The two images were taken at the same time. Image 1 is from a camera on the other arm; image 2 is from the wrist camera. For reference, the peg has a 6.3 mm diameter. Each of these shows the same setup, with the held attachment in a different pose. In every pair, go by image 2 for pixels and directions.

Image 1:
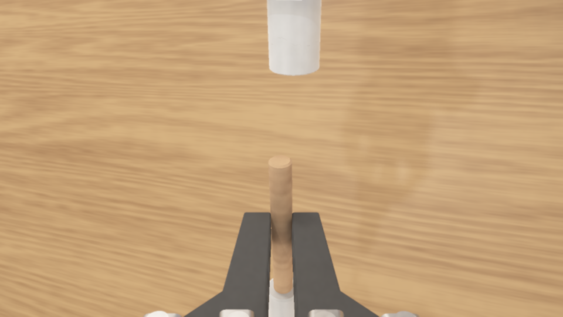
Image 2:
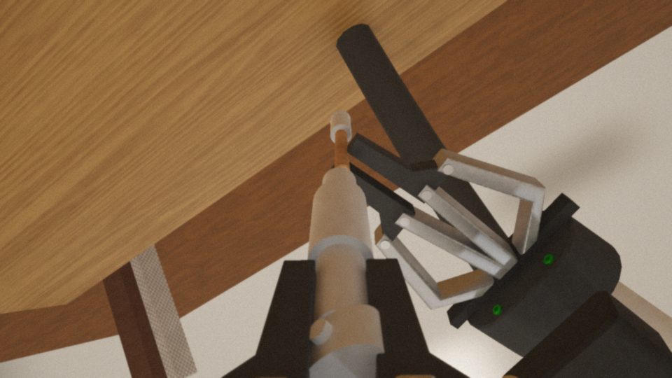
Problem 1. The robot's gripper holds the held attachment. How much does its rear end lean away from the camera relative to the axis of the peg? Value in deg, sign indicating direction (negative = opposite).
0

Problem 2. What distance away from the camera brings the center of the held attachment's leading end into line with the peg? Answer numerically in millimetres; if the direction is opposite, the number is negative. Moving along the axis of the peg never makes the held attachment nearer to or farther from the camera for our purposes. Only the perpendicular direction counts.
5.7

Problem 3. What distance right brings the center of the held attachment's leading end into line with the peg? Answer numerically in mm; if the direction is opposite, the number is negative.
1.3
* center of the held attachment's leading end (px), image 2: (339, 182)
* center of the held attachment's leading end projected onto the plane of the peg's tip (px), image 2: (338, 159)

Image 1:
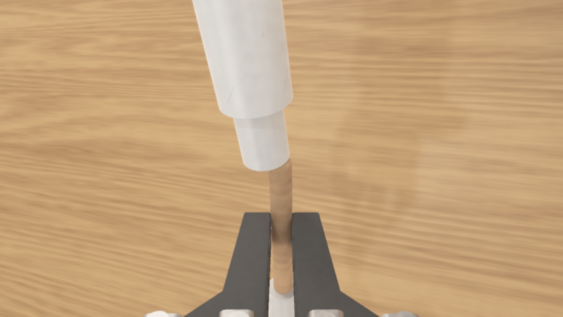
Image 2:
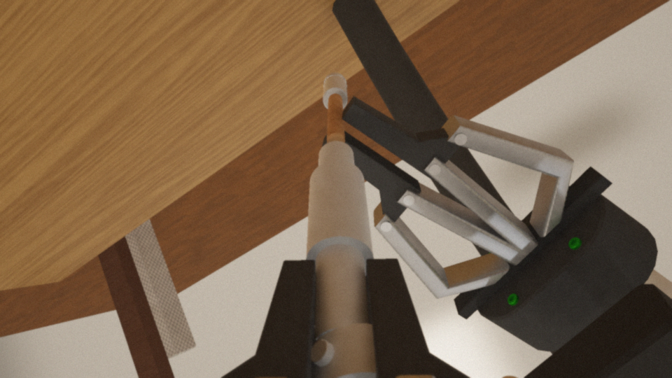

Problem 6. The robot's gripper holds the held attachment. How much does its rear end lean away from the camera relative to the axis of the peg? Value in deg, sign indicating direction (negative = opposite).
8

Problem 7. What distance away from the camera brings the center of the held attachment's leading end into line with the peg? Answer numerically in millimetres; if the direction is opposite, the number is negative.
-4.2
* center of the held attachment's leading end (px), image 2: (336, 155)
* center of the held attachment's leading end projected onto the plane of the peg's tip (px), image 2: (336, 153)

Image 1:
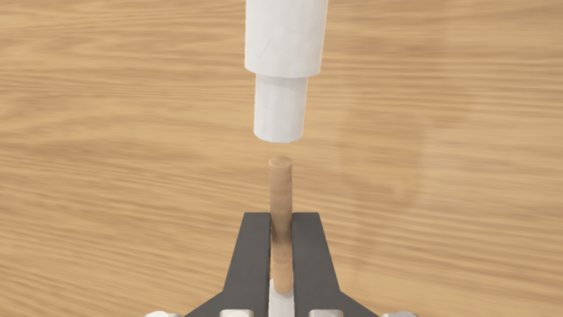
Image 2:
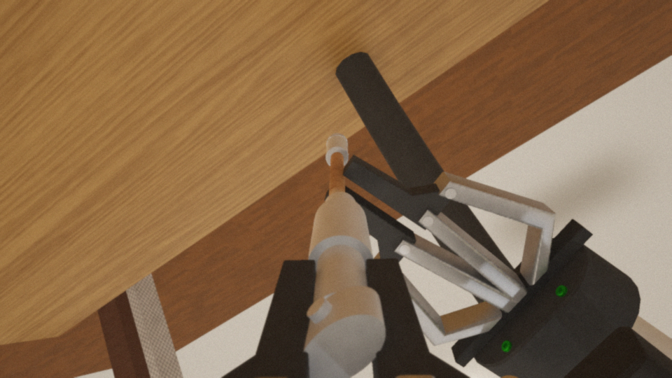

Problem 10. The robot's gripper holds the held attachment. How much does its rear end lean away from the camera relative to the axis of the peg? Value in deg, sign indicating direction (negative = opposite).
-6

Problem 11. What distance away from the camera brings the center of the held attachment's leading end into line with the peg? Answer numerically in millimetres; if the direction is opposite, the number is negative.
-1.1

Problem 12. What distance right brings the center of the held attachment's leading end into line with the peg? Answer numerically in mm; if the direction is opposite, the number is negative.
-1.1
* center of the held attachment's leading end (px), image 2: (340, 207)
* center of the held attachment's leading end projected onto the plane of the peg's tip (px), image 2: (340, 198)

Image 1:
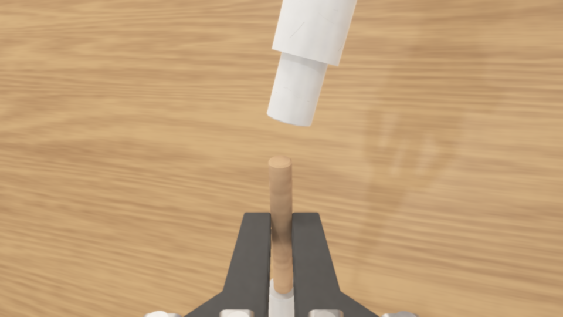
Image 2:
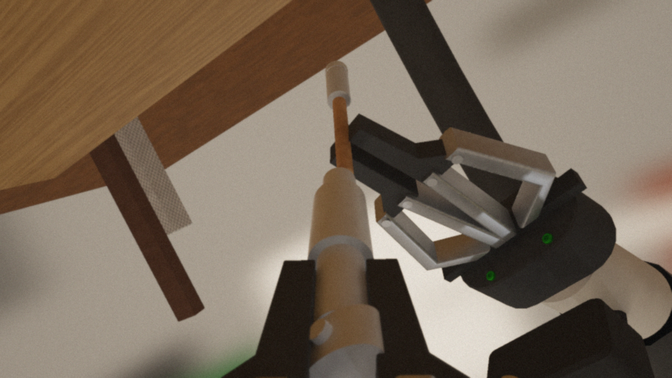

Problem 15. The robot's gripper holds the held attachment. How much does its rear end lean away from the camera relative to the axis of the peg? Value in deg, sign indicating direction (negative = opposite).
-20

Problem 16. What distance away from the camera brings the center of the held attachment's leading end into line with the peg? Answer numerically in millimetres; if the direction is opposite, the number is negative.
5.2

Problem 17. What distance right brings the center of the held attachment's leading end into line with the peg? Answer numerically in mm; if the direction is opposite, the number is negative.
2.5
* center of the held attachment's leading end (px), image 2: (339, 182)
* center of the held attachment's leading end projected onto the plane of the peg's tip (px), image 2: (338, 165)

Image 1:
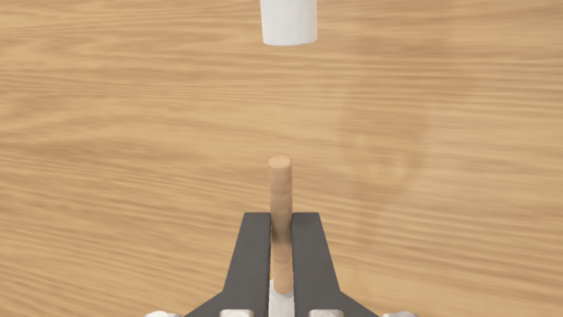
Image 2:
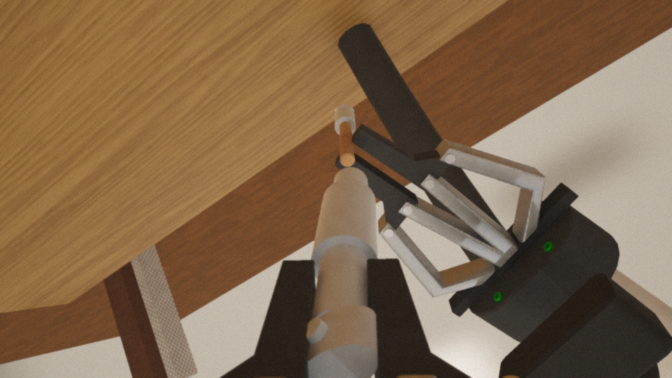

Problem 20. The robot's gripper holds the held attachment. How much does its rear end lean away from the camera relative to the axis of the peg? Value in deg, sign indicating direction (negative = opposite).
0

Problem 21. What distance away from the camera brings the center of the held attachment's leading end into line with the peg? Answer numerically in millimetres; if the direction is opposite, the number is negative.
3.2

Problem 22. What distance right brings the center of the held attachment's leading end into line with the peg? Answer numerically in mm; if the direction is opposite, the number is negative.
-0.6
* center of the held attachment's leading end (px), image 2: (350, 182)
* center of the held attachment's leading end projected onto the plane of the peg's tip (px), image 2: (348, 153)
